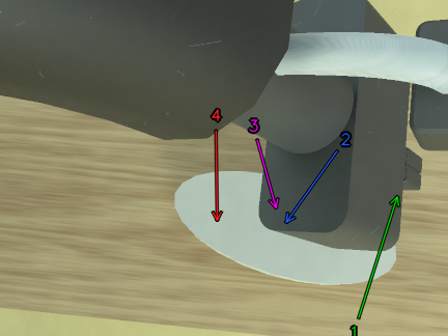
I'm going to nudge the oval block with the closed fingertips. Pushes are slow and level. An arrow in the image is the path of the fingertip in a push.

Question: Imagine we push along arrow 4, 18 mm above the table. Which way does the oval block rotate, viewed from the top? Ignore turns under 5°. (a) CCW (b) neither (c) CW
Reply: a
